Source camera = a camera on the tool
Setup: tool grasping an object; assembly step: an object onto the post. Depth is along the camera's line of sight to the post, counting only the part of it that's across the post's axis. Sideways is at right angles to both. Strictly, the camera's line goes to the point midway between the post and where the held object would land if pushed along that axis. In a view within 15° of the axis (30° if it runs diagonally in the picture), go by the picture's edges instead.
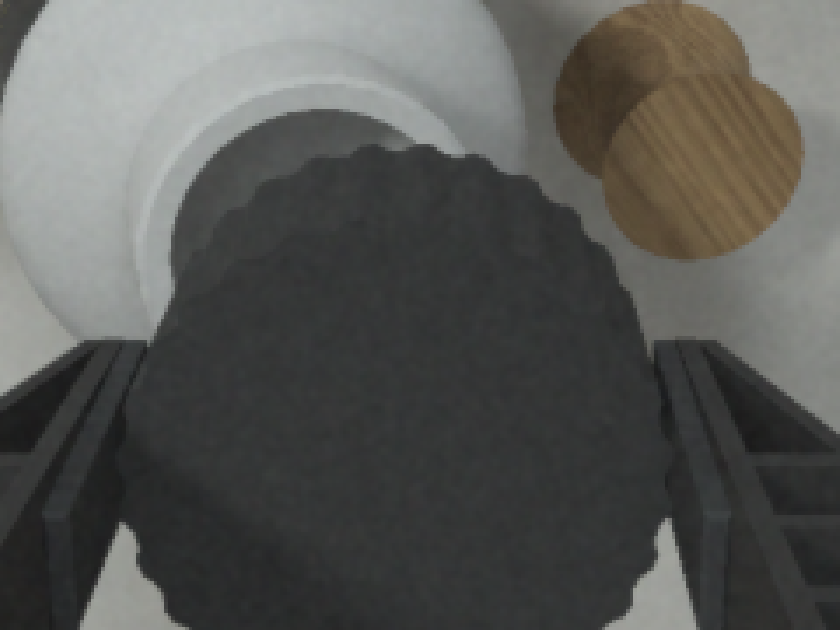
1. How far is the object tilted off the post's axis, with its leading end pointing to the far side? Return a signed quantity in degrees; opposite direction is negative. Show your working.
Leading end at (402, 376)
20 mm back along its center line: (396, 464)
If it were straight, that would be at (452, 466)
The difference has a component of 25.1 px to the near side
At about 9.74 px/mm, that's 25.1 / 9.74 = 2.6 mm
Its back end leans asin(2.6 / 20) = 7° that way, so its leading end points to the far side
Answer: 7
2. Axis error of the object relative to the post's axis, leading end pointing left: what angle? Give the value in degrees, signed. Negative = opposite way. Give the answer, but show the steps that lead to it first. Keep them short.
Leading end at (402, 376)
20 mm back along its center line: (396, 464)
If it were straight, that would be at (452, 466)
The difference has a component of 48.5 px left
At about 11.25 px/mm, that's 48.5 / 11.25 = 4.3 mm
Its back end leans asin(4.3 / 20) = 12° that way, so its leading end points right
Answer: -12
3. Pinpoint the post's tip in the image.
(317, 250)
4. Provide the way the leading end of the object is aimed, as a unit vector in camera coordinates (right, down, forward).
[0.00, -0.31, 0.95]
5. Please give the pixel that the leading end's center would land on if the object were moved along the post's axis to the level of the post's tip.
(332, 247)
